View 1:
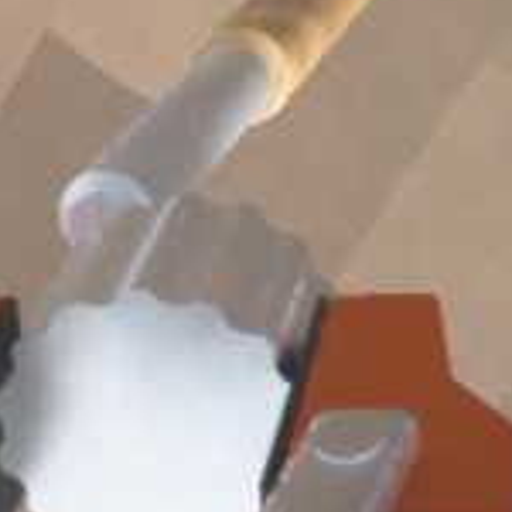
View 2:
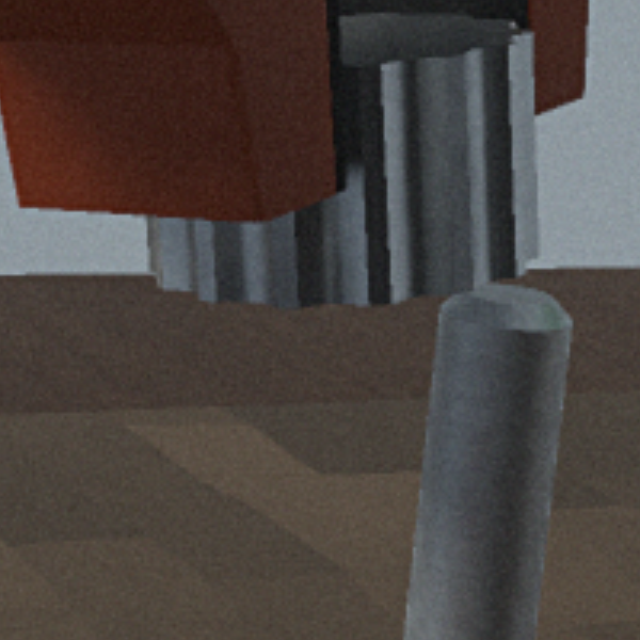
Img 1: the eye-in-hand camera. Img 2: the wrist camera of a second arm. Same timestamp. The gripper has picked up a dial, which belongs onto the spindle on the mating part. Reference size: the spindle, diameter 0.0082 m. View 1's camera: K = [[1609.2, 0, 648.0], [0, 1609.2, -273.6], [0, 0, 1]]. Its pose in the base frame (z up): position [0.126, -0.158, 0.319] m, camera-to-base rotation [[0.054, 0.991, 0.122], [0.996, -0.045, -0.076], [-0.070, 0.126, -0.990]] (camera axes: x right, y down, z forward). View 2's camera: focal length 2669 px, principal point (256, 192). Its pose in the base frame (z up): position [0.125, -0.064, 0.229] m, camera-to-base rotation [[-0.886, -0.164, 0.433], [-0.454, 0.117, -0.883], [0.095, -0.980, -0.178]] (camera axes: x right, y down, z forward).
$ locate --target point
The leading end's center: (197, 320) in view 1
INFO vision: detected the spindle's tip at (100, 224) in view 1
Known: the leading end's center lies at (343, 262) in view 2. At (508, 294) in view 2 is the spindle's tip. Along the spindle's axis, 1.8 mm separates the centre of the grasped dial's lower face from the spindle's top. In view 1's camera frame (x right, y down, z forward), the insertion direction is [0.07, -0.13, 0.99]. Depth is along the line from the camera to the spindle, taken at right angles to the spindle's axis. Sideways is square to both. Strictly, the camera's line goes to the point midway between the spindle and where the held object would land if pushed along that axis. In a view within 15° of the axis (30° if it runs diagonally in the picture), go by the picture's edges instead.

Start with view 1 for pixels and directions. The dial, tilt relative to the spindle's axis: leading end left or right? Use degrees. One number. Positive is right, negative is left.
-8
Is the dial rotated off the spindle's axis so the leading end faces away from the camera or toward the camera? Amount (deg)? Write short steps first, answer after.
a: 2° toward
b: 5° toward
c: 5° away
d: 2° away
Leading end at (197, 320)
10 mm back along its center line: (163, 399)
If it were straight, that would be at (151, 384)
The difference has a component of 5.1 px away from the camera
At about 12.05 px/mm, that's 5.1 / 12.05 = 0.4 mm
Its back end leans asin(0.4 / 10) = 2° that way, so its leading end points toward the camera
=> a
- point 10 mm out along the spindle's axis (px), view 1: (47, 280)
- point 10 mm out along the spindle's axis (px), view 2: (526, 135)
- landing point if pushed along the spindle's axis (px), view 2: (340, 291)
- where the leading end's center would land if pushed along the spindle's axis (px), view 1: (205, 309)
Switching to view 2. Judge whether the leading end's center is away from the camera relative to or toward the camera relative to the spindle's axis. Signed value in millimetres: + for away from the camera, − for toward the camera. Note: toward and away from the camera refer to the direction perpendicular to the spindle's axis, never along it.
-4.7
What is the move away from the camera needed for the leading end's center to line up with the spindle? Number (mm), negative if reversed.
4.7
